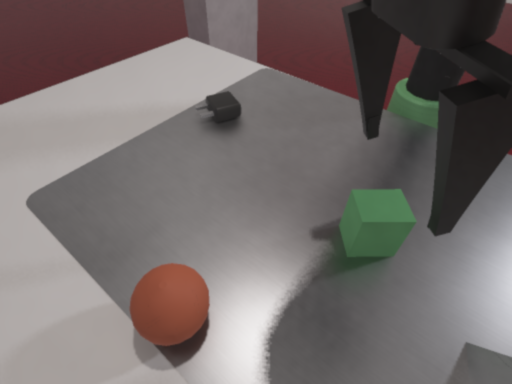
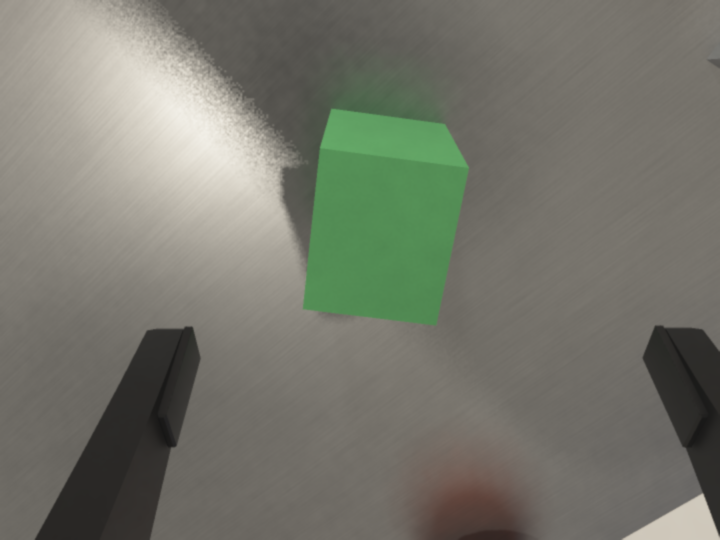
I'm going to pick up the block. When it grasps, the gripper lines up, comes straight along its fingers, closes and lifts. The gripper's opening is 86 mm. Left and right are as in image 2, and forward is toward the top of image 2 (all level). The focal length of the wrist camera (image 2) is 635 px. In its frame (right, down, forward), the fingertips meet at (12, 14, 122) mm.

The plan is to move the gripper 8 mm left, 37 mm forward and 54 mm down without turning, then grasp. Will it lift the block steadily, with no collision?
No.
